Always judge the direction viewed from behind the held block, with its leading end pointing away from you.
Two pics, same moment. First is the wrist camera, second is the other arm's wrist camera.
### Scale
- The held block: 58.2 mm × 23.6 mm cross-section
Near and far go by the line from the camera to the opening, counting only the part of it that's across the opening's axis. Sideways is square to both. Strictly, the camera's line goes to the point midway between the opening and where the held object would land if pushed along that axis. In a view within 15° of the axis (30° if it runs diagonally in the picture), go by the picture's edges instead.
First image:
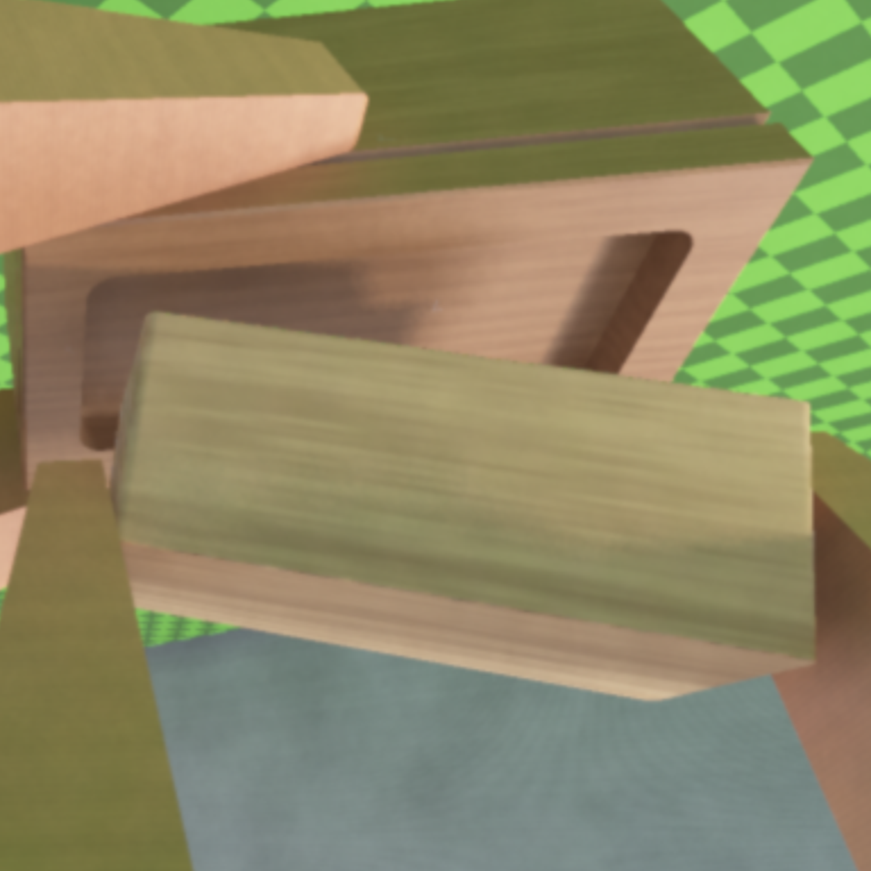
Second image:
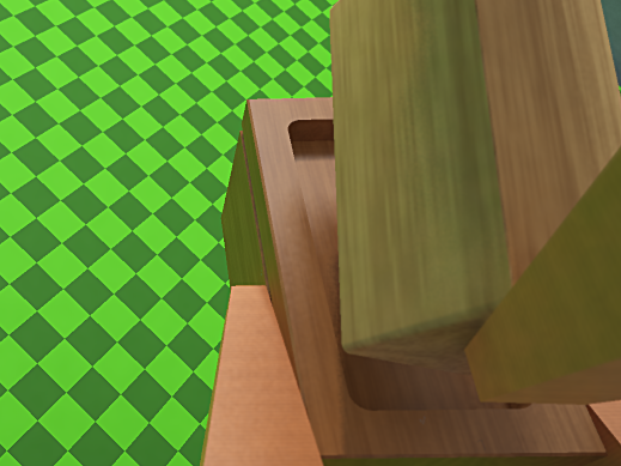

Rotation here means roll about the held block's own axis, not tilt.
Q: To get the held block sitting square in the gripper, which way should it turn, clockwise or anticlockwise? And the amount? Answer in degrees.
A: Clockwise, 3°

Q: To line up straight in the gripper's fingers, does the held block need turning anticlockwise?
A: No
